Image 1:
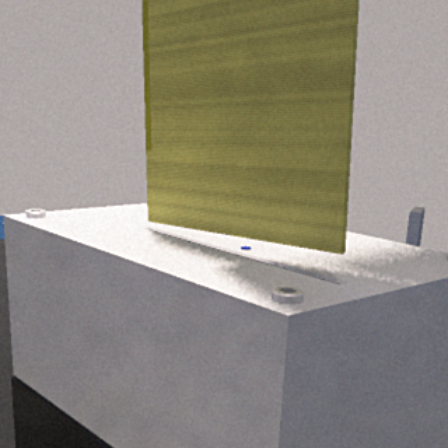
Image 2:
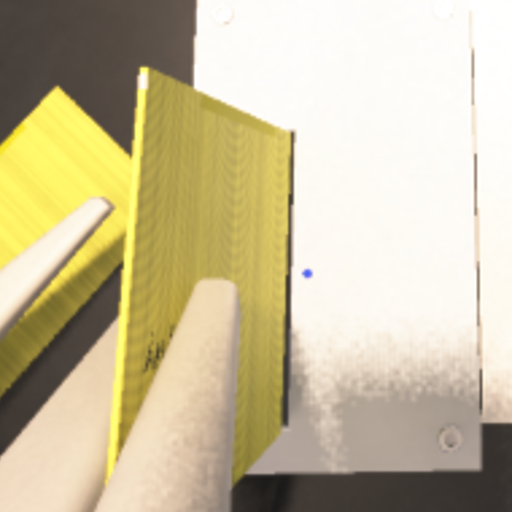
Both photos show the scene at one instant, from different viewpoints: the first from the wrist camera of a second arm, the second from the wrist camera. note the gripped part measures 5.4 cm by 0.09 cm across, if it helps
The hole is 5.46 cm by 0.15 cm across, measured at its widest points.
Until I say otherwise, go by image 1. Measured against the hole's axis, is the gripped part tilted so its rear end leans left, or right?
left
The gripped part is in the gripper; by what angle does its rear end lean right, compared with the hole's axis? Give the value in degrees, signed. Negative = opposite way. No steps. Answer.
-2
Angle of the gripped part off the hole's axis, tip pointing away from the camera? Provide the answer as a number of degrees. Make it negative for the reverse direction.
-3
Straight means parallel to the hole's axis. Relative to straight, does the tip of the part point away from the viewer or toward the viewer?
toward
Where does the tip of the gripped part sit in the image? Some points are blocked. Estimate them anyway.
(231, 235)
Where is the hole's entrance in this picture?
(230, 251)
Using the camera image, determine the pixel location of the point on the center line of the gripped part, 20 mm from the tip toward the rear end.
(232, 124)
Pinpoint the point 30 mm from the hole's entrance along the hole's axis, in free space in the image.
(238, 83)
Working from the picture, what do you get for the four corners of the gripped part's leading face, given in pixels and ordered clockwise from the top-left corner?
(151, 222), (154, 222), (338, 253), (334, 253)
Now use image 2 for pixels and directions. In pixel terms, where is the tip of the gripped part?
(284, 276)
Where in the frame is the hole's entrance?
(287, 273)
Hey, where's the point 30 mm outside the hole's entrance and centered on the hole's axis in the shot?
(251, 295)
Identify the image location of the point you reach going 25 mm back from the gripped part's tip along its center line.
(254, 285)
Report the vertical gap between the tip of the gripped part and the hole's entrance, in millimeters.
3.0
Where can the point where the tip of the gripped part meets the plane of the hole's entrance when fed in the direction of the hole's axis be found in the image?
(287, 274)
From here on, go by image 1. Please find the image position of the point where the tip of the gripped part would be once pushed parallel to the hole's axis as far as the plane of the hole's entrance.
(230, 251)
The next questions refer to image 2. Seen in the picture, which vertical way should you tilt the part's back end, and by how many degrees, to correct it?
Down, 3°
